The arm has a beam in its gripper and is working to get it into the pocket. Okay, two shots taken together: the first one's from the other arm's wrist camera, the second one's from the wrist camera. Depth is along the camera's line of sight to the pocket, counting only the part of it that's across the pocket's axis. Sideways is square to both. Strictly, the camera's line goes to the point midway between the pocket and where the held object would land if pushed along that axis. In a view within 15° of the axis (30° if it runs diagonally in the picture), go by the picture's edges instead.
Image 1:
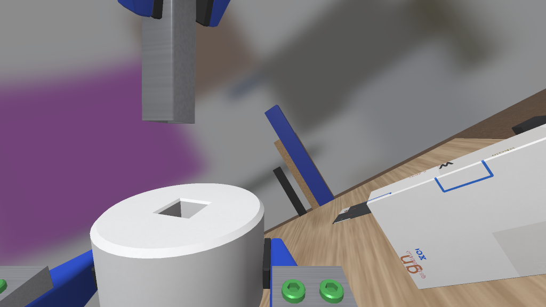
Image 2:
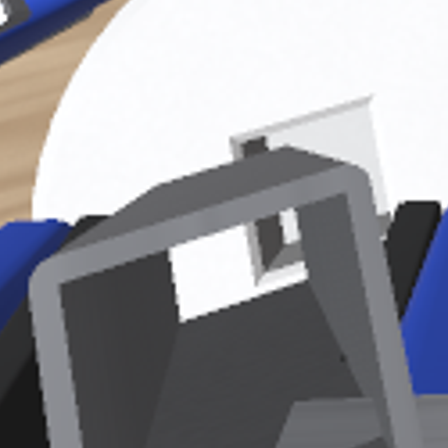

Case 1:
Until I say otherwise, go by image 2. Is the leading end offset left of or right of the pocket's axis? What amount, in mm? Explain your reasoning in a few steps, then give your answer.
Leading end at (234, 237), pocket at (316, 188)
Gap along the axis ≈ 26.9 mm
Pushed straight in, it lands at (274, 198)
Its miss has a component of 41.6 px left
Scale that way ≈ 11.96 px/mm
Offset = 41.6 / 11.96 = 3.5 mm
Answer: Left, 3.5 mm
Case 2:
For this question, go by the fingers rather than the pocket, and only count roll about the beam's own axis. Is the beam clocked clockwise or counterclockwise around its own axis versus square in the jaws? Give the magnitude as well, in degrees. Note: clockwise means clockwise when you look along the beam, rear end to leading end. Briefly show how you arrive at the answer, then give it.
Across its leading end, its midline runs from (158, 262) to (307, 213)
Square in the fingers, that would run from (157, 242) to (308, 232)
So it's rolled about 15° counterclockwise
Answer: Counterclockwise, 15 degrees
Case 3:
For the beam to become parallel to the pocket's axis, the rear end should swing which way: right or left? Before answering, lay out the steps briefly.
Leading end at (234, 237)
50 mm back along its center line: (233, 312)
If it were straight, that would be at (71, 398)
The difference has a component of 150.6 px right
At about 26.2 px/mm, that's 150.6 / 26.2 = 5.7 mm
Its rear end leans asin(5.7 / 50) = 7° that way, so its leading end points left
Answer: Left
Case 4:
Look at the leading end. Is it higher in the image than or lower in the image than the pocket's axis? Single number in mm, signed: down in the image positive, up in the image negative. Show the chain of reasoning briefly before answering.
Leading end at (234, 237), pocket at (316, 188)
Gap along the axis ≈ 26.9 mm
Pushed straight in, it lands at (274, 198)
Its miss has a component of 8.8 px down in the image
Scale that way ≈ 12.39 px/mm
Offset = 8.8 / 12.39 = 0.7 mm
Answer: +0.7
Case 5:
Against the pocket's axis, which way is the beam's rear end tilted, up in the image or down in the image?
Up
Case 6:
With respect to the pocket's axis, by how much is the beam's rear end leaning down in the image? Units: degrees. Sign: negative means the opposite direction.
-3
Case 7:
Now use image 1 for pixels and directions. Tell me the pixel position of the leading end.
(169, 122)
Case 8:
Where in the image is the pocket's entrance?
(183, 207)
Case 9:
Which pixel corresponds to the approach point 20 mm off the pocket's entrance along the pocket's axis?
(180, 144)
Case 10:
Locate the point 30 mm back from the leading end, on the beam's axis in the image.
(170, 12)
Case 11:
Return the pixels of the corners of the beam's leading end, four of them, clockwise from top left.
(140, 120), (172, 120), (195, 123), (167, 123)
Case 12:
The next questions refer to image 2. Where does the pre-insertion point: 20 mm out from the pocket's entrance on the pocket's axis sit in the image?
(295, 214)
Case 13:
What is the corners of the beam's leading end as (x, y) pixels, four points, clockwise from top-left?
(146, 187), (294, 142), (321, 286), (170, 338)
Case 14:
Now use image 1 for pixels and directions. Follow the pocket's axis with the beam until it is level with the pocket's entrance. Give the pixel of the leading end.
(175, 211)
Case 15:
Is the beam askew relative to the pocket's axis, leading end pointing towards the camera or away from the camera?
Towards
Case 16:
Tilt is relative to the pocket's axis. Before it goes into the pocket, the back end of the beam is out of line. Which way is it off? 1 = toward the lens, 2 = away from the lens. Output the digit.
2
